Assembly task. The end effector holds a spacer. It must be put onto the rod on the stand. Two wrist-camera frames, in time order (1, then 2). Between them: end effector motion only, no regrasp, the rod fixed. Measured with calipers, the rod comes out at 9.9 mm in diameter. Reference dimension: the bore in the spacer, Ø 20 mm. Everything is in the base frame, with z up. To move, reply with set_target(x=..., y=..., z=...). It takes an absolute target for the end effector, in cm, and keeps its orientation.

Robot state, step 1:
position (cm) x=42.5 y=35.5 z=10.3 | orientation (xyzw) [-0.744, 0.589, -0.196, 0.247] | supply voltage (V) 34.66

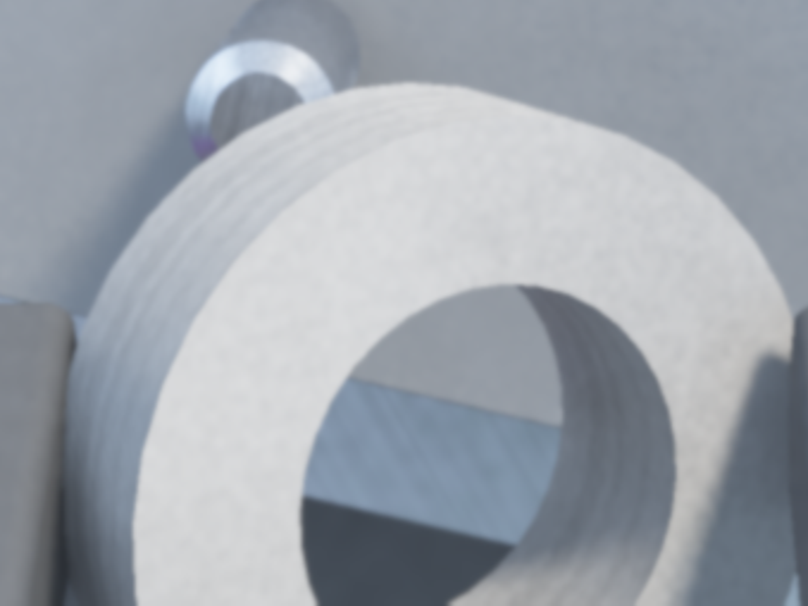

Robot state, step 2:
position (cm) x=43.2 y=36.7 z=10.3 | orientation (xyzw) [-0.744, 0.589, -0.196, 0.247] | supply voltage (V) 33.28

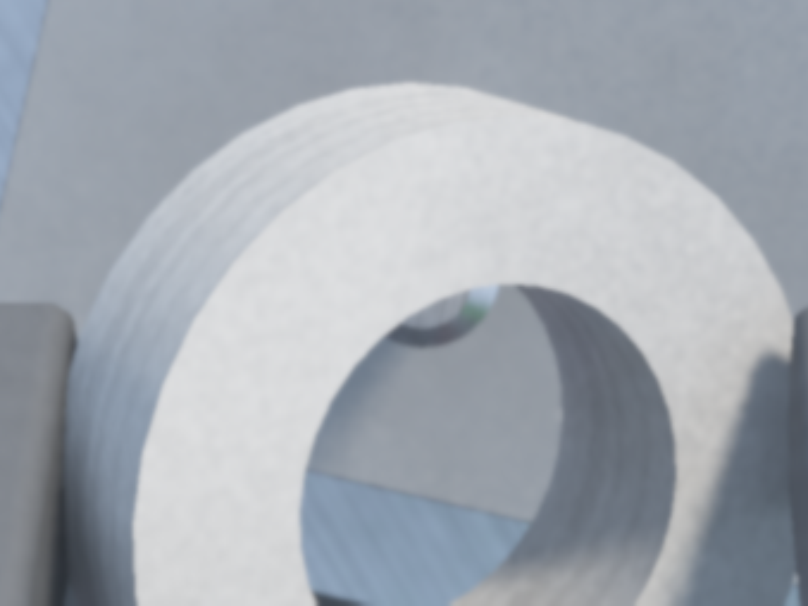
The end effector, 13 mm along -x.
set_target(x=41.9, y=36.7, z=10.3)
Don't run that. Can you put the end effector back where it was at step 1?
set_target(x=42.5, y=35.5, z=10.3)
